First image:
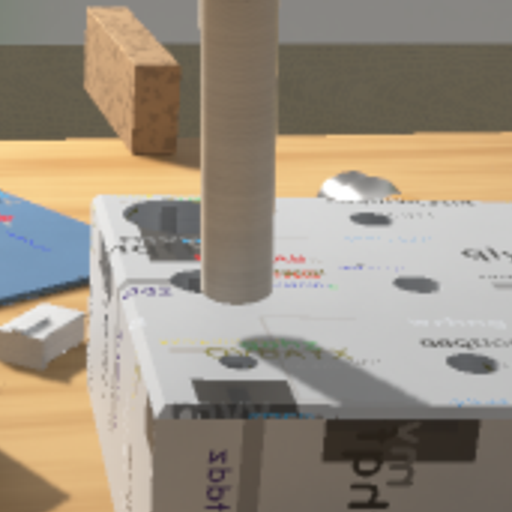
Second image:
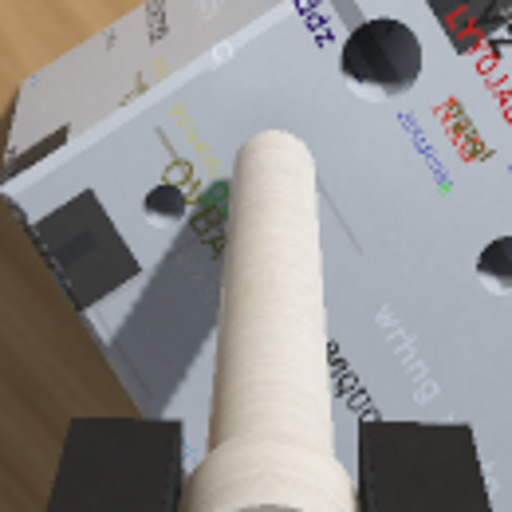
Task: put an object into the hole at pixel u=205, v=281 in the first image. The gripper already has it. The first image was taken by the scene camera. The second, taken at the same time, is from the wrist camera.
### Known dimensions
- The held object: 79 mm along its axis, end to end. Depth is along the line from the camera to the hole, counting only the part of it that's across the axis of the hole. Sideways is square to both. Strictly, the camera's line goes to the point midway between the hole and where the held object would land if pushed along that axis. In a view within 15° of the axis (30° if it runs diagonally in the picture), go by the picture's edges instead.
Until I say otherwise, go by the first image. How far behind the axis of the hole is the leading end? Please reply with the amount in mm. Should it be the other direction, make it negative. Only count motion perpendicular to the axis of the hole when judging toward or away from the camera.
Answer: -24.3
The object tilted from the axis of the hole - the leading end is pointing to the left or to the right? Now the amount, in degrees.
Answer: 3.4° right
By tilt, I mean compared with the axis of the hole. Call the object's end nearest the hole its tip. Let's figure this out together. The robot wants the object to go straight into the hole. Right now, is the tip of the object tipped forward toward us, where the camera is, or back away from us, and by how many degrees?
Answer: Back away from us, 7.9 degrees.
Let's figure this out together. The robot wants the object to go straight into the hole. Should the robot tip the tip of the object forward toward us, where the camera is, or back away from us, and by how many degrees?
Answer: Forward toward us, 7.9 degrees.
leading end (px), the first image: (237, 288)
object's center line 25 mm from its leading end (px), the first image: (238, 163)
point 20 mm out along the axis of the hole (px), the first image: (212, 184)
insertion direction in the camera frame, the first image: [-0.06, 0.86, 0.50]
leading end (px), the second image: (273, 171)
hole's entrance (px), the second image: (381, 60)
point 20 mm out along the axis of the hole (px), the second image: (412, 109)
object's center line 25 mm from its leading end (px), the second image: (272, 257)
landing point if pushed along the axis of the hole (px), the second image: (267, 151)
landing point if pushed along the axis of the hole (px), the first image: (234, 324)
